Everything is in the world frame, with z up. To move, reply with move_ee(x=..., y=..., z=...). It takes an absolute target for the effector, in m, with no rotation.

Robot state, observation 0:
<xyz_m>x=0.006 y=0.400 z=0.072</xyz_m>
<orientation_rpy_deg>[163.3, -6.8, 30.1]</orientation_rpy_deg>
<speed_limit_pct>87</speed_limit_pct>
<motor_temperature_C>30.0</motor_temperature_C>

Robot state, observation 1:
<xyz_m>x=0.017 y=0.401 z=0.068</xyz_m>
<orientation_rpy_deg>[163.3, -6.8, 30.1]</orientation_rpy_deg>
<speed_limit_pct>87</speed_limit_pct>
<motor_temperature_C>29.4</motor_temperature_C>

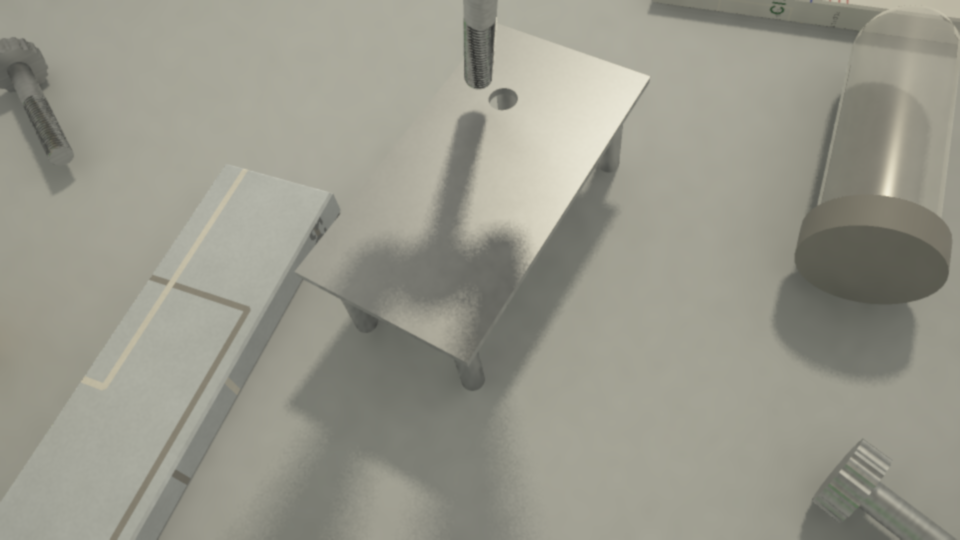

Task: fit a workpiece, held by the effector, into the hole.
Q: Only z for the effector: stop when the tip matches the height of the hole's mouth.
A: move_ee(x=0.017, y=0.401, z=0.061)
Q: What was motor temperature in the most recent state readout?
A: 29.4 C
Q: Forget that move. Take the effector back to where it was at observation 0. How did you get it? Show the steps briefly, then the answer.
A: Now at x=0.017 y=0.401 z=0.068
Move by x=-0.011 y=-0.001 z=0.004
x: 0.017 - 0.011 = 0.006
y: 0.401 - 0.001 = 0.400
z: 0.068 + 0.004 = 0.072
Answer: move_ee(x=0.006, y=0.400, z=0.072)
